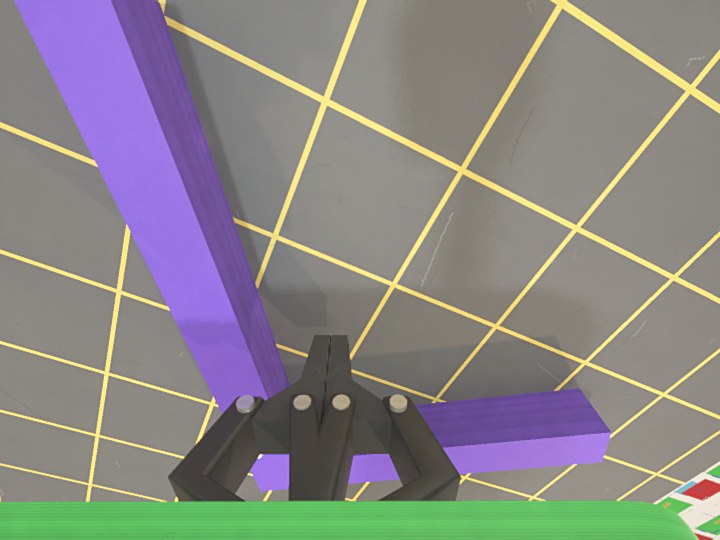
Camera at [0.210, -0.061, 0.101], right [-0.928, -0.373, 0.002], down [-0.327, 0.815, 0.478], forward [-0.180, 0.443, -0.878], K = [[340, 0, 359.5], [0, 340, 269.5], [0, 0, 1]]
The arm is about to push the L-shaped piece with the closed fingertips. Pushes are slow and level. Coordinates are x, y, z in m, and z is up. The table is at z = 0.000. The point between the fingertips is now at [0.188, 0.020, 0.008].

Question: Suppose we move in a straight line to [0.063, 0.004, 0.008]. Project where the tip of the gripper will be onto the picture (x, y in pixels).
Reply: [639, 409]

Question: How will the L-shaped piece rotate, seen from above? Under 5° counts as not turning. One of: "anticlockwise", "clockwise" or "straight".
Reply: straight
